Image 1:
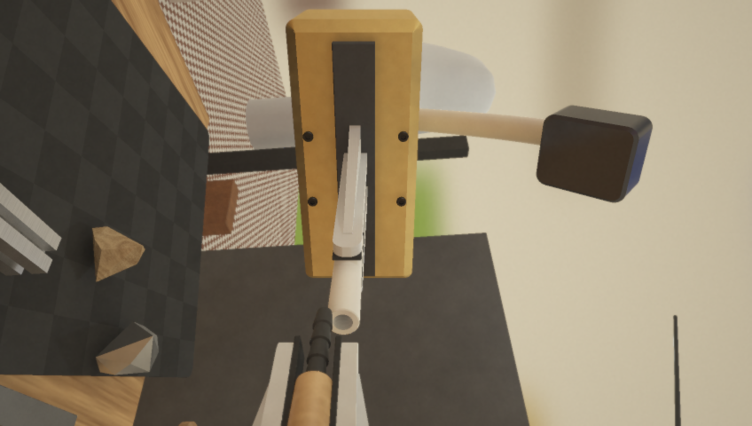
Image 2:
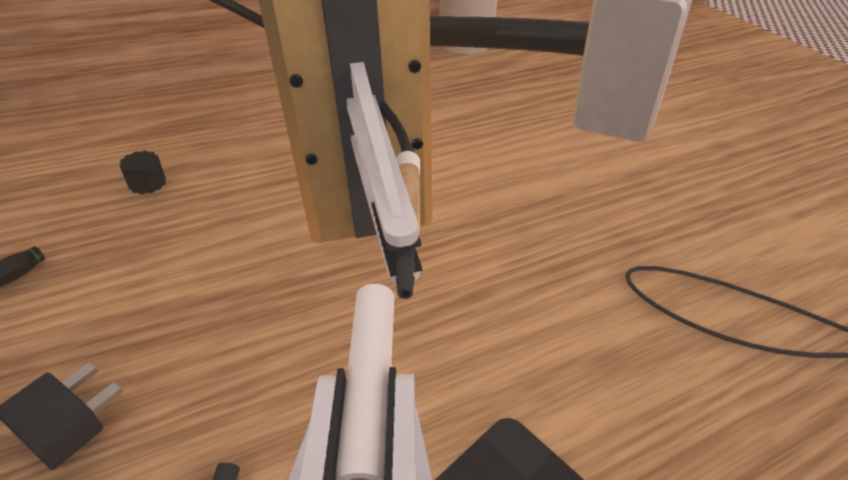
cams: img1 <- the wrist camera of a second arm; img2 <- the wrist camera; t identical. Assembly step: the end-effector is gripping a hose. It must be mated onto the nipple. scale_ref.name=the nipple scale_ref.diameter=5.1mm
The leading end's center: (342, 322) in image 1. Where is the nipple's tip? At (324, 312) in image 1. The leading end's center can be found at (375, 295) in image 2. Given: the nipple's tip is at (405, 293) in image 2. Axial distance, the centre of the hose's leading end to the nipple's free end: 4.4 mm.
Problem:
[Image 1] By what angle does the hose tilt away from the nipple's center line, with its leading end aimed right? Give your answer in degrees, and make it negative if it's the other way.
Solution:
0
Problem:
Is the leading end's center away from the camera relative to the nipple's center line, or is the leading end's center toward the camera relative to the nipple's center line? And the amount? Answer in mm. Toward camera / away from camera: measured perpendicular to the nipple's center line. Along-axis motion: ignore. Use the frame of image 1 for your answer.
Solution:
away, 6.4 mm
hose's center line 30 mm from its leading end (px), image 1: (348, 262)
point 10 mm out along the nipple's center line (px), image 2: (404, 324)
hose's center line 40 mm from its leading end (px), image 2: (363, 452)
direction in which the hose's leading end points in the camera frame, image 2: [-0.01, -0.67, 0.75]
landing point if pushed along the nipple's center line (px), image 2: (376, 283)
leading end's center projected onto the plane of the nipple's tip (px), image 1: (341, 333)
